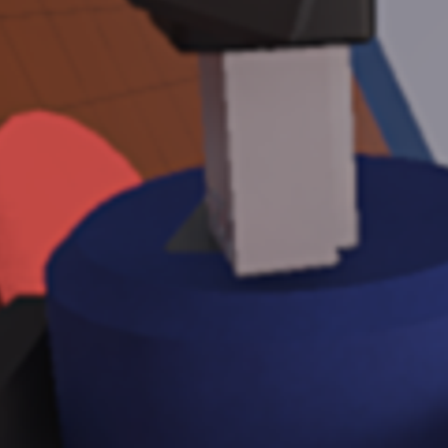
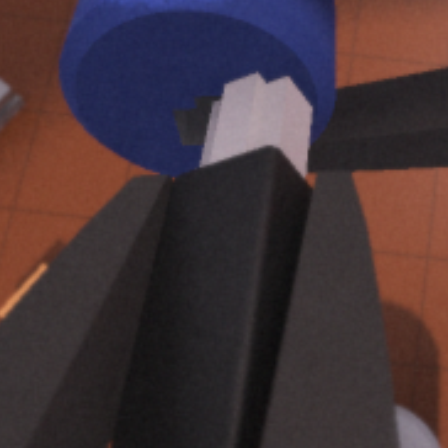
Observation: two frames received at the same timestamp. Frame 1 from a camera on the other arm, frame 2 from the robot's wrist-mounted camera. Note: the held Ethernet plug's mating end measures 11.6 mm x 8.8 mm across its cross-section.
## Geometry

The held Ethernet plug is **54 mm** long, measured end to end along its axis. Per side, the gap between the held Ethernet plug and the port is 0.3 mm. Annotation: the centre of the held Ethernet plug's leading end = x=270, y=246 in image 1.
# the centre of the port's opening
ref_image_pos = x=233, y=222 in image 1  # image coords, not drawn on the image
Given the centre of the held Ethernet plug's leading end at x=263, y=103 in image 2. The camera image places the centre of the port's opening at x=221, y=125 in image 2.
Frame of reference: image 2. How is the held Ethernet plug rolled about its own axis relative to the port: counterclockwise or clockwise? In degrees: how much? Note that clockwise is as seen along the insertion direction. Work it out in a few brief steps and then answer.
Across its tip, its midline runs from x=226, y=116 to x=300, y=90
Matched to the port, that would run from x=220, y=104 to x=305, y=103
So it's rolled about 23° counterclockwise
So: 23° counterclockwise
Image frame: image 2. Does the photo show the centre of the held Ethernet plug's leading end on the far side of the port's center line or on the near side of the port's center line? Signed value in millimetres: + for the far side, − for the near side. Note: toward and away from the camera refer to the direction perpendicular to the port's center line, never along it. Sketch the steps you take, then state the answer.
Image 2: tip at x=263, y=103, port at x=221, y=125
Image 1: tip at x=270, y=246, port at x=233, y=222
Let g be the gap along the axis, d the offset away from image 2's camera, and s the offset to the right in image 2
s ≈ 5.3 mm
In image 2 it looks -3.6 mm out along the axis: 0.72 g + 0.69 d - 0.02 s = -3.6
In image 1 it looks 2.4 mm across the axis (right is positive): -0.89 d - 0.46 s = 2.4
Solving: g = 0.4 mm, d = -5.4 mm
So: -5.4
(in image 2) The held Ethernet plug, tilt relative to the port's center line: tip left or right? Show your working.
Tip at x=263, y=103
30 mm back along its center line: x=234, y=291
If it were straight, that would be at x=247, y=291
The difference has a component of 12.9 px left
At about 9.05 px/mm, that's 12.9 / 9.05 = 1.4 mm
Its back end leans asin(1.4 / 30) = 3° that way, so its tip points right
So: Right
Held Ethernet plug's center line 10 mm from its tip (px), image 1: x=263, y=107
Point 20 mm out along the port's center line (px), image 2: x=206, y=242
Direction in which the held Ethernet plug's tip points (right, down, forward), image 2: [-0.02, -0.69, 0.72]
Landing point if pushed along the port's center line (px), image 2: x=263, y=101
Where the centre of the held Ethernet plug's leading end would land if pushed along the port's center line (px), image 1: x=271, y=252
